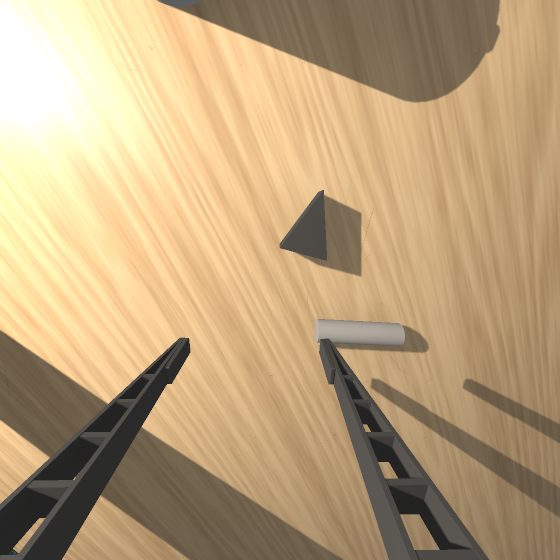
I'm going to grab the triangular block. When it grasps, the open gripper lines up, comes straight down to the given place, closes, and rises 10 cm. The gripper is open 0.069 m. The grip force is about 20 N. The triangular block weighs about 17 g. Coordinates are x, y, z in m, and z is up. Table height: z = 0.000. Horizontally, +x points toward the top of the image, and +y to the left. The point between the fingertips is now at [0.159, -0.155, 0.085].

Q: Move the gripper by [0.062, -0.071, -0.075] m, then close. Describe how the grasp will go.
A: A finger hits the triangular block on the way in.
